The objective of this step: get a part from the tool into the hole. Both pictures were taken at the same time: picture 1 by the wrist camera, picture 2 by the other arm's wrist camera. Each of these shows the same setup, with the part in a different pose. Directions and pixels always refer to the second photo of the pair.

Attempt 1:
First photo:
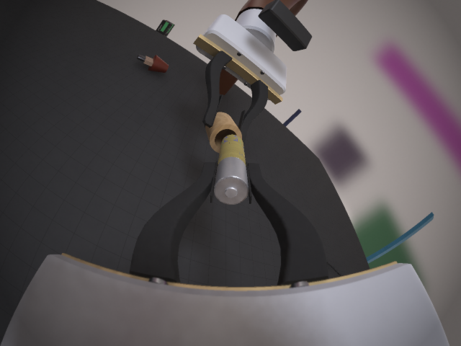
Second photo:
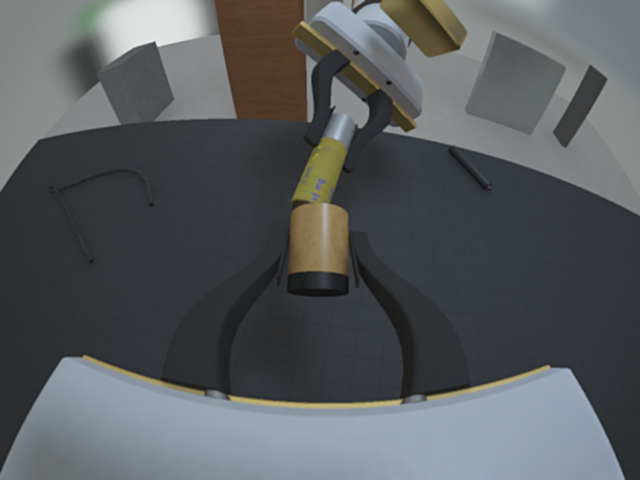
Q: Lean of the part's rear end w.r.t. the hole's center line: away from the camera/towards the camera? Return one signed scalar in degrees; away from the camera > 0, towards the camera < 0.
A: +2
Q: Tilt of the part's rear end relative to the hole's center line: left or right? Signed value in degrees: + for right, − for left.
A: +16
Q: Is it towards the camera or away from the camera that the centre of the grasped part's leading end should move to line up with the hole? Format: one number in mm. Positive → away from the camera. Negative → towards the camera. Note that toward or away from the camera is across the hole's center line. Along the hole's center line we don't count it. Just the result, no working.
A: -0.6

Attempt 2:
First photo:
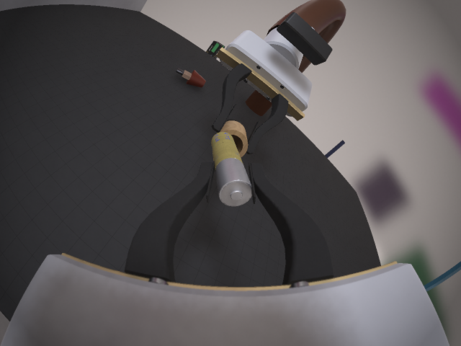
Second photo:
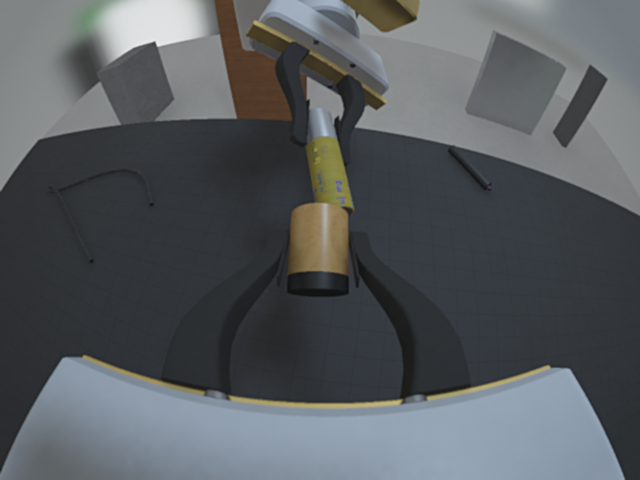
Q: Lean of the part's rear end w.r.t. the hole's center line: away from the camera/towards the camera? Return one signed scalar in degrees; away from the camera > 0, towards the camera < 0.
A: -3
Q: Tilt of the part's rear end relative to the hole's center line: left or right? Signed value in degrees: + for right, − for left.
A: -10
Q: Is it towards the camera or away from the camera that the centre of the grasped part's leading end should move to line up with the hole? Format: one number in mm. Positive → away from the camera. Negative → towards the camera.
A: -1.9

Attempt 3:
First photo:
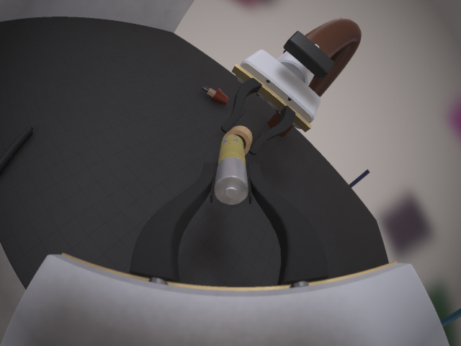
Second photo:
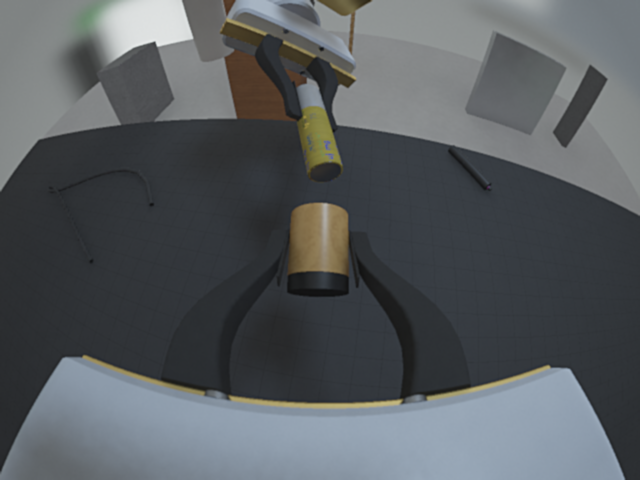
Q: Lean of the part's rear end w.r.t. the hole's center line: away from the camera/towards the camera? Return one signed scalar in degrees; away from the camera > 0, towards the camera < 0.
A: +1
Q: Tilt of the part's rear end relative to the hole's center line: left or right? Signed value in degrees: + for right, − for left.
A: -12
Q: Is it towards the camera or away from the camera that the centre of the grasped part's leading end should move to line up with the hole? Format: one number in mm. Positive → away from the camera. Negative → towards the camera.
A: +3.8
